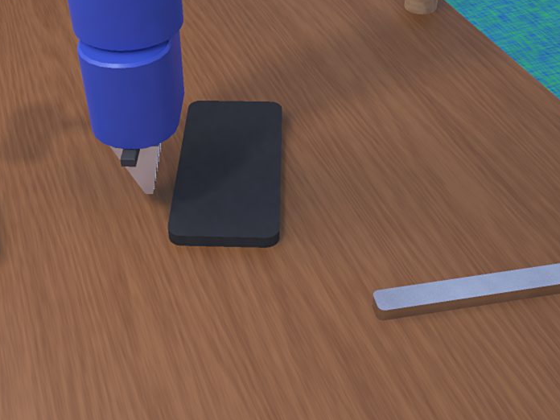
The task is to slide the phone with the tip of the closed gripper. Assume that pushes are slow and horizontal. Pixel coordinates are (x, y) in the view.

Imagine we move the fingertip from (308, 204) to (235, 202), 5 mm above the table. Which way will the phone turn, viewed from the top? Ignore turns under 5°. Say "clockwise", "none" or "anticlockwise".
clockwise
